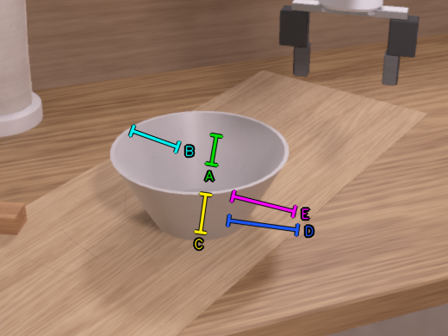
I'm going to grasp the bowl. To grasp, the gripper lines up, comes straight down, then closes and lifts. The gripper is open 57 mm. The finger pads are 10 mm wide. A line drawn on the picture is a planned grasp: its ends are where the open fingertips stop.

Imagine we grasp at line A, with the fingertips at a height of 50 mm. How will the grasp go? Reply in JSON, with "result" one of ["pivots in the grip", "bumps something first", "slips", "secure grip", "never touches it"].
{"result": "bumps something first"}
